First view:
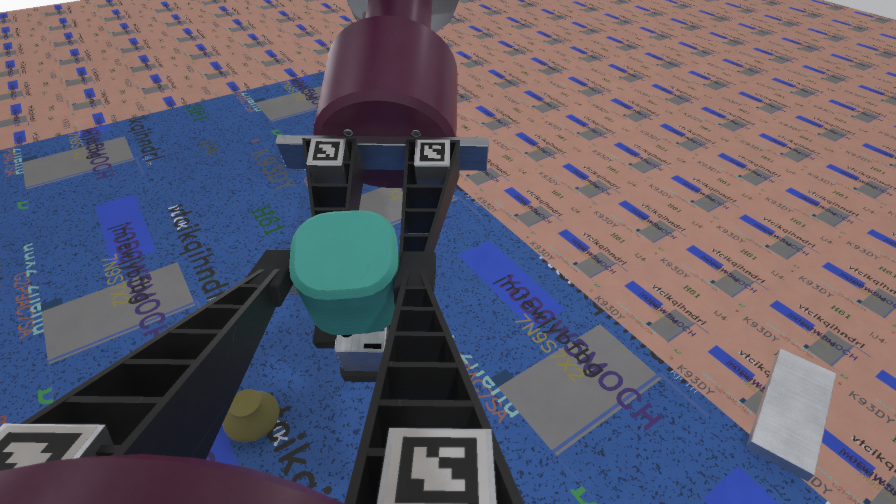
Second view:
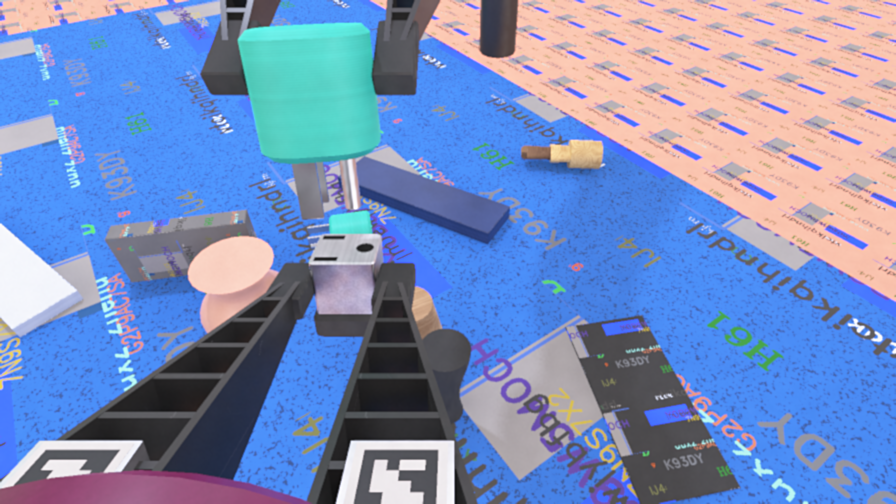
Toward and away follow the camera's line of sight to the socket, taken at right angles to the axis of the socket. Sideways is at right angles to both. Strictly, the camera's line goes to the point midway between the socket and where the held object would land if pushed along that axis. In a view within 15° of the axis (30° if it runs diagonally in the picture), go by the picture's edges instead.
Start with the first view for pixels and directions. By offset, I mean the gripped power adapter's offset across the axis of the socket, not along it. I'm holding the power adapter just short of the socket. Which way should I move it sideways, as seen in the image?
Left.
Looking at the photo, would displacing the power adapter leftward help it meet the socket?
Yes
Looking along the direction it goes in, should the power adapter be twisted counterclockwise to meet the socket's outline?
No.
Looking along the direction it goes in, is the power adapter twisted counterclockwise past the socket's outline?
Yes.
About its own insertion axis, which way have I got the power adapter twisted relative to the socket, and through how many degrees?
Counterclockwise, through 7 degrees.
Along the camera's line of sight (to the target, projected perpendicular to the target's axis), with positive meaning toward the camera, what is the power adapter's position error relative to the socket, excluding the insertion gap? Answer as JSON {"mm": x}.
{"mm": 1.0}
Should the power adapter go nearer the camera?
No
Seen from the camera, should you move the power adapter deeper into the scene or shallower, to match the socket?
Deeper
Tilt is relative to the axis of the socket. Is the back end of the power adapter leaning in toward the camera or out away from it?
toward
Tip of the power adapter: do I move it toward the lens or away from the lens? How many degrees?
Toward the lens, 6°
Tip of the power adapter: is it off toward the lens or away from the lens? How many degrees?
Away from the lens, 6°
